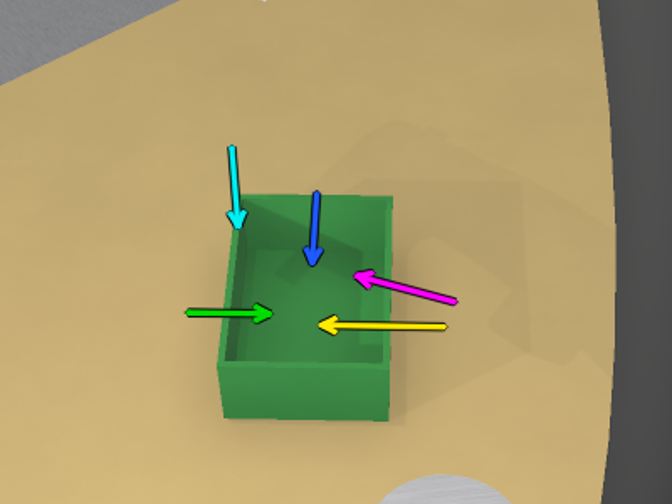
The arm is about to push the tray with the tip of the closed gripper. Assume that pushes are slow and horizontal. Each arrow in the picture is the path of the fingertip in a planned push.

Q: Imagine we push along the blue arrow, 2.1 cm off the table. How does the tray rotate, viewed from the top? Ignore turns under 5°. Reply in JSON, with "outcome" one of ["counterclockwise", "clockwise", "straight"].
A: {"outcome": "straight"}
